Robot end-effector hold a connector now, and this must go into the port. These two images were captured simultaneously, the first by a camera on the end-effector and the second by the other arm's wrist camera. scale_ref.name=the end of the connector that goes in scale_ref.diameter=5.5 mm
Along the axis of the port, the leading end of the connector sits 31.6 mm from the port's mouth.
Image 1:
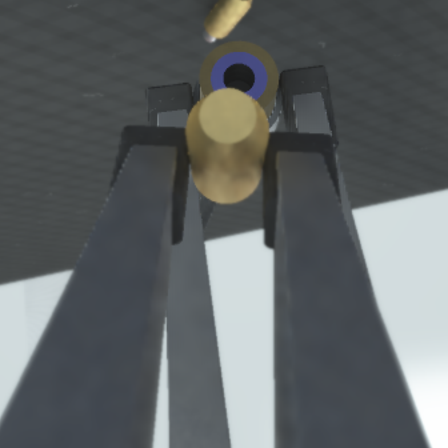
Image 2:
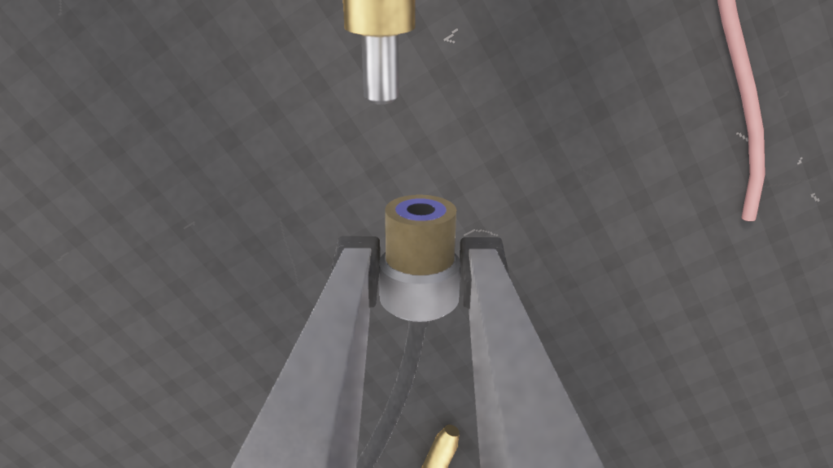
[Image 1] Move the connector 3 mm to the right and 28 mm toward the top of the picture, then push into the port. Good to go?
Yes. It's already straight, so go ahead.
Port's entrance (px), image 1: (239, 78)
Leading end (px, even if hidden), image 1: (226, 182)
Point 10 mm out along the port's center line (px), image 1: (240, 61)
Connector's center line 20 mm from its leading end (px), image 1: (226, 155)
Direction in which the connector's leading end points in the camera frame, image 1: [-0.01, 0.25, 0.97]
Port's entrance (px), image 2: (420, 209)
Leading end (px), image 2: (381, 100)
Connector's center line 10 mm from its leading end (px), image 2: (379, 34)
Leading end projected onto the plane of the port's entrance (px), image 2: (383, 274)
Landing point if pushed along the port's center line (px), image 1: (224, 218)
